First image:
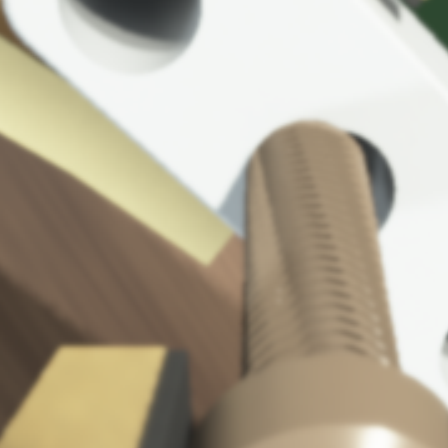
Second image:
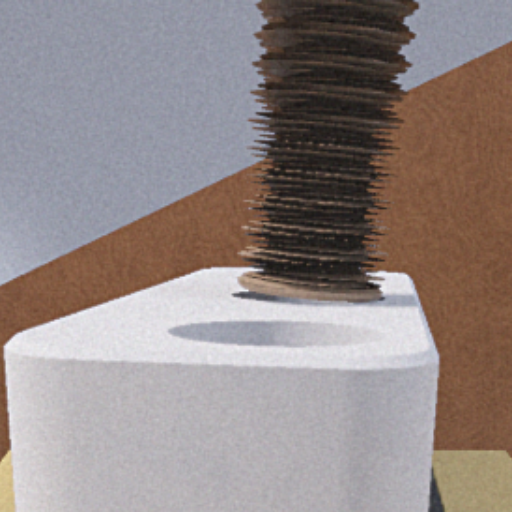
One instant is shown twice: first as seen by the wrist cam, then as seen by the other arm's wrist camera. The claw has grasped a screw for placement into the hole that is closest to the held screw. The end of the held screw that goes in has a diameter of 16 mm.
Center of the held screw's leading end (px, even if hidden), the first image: [307, 177]
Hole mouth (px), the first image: [330, 194]
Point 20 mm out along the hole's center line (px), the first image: [347, 254]
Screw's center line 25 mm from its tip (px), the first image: [313, 264]
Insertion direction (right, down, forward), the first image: [-0.11, -0.52, 0.85]
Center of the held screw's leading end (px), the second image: [309, 292]
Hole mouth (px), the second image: [308, 296]
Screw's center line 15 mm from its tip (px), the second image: [324, 140]
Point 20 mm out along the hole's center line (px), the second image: [313, 96]
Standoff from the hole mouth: 0.7 mm
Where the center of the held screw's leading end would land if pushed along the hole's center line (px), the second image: [309, 299]
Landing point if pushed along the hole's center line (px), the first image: [306, 175]
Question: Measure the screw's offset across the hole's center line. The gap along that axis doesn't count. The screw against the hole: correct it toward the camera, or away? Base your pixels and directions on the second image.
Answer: away
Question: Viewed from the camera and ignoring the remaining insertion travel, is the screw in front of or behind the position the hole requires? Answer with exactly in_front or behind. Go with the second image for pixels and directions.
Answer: in_front
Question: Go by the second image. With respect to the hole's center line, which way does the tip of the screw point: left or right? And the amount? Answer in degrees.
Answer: 4° left
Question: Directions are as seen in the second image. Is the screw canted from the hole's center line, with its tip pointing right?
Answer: No
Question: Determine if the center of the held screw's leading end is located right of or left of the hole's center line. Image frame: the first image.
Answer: Left
